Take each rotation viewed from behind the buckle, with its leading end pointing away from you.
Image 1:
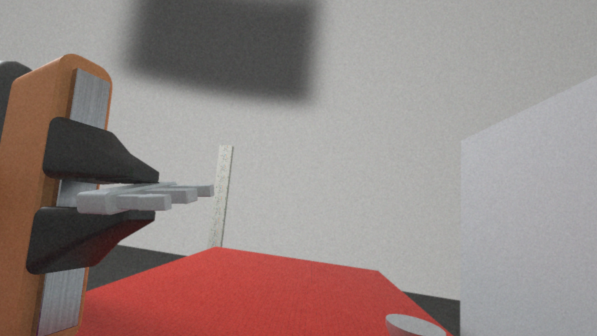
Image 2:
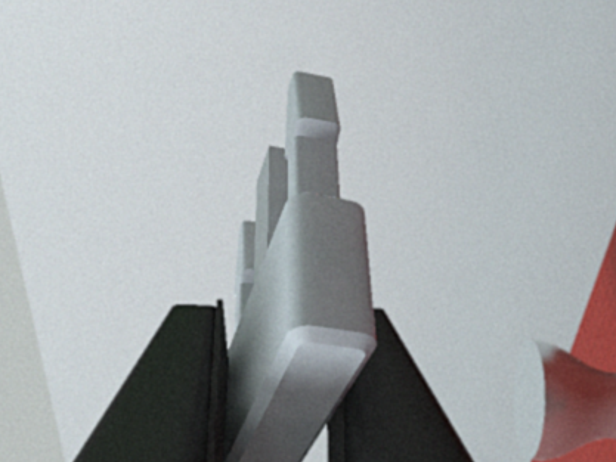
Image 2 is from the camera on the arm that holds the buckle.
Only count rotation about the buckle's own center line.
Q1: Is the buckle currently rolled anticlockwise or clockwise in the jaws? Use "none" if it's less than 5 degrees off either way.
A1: Clockwise
